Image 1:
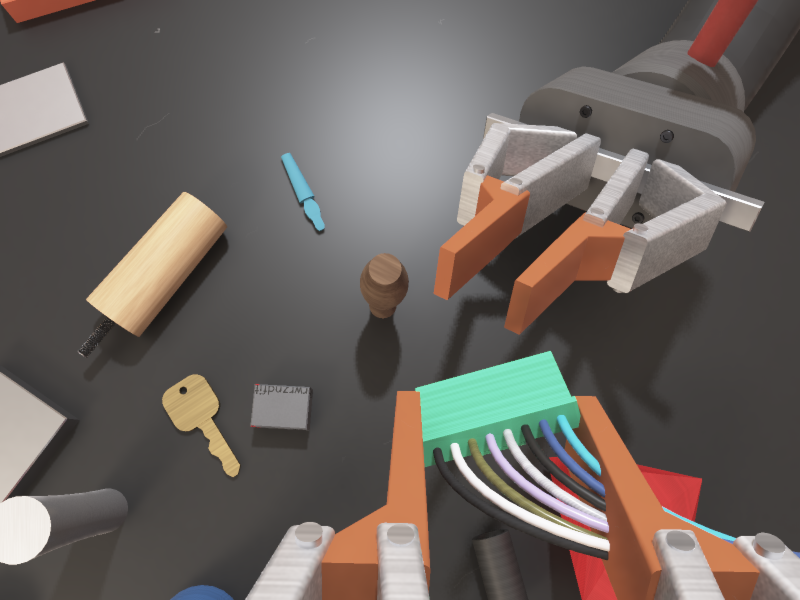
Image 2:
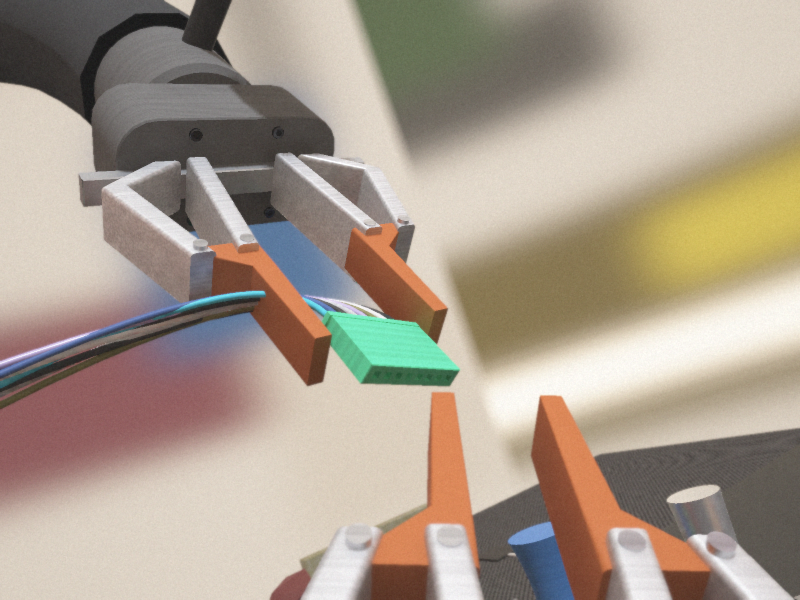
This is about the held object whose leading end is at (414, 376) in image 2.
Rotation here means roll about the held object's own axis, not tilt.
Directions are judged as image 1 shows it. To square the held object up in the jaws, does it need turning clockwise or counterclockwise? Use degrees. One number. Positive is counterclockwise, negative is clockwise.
-20

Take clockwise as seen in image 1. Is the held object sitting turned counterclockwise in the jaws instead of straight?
Yes

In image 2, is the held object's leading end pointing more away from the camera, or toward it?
Toward

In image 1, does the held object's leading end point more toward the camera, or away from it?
Away

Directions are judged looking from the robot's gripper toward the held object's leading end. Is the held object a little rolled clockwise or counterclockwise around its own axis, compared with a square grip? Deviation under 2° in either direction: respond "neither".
Counterclockwise
